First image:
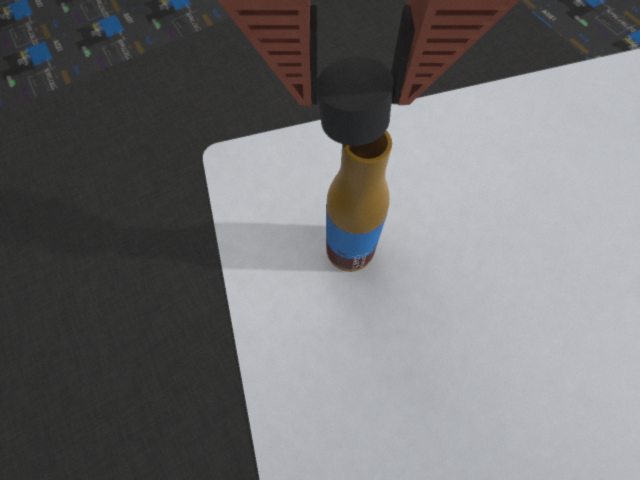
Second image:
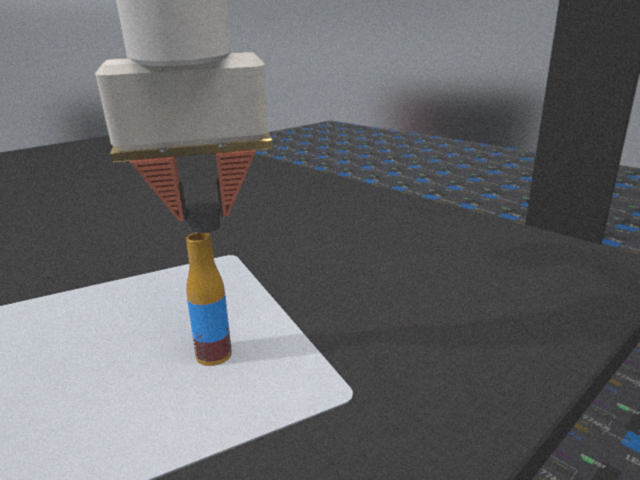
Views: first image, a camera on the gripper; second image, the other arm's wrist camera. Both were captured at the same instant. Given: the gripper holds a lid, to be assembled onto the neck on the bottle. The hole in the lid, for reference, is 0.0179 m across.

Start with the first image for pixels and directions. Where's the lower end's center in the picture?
[355, 119]

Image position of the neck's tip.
[367, 141]

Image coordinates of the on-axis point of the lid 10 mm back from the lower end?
[354, 94]

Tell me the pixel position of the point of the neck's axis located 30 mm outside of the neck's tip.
[378, 70]

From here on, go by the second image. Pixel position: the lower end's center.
[204, 226]

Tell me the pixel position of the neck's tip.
[198, 236]

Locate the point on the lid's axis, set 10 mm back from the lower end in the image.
[203, 212]

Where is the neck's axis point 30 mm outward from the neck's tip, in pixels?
[193, 194]

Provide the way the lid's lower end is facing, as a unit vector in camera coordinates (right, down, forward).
[-0.06, 0.89, 0.45]

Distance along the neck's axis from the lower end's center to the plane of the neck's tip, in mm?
8 mm

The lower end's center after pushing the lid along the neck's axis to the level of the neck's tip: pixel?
[205, 237]

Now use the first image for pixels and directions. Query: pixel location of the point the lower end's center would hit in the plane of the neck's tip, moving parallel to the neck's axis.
[353, 136]

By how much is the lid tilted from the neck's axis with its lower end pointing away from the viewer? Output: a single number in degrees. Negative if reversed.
-4

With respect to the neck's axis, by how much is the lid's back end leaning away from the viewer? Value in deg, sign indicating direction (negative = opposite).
4

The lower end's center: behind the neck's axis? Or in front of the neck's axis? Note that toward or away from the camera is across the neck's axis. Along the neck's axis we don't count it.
behind
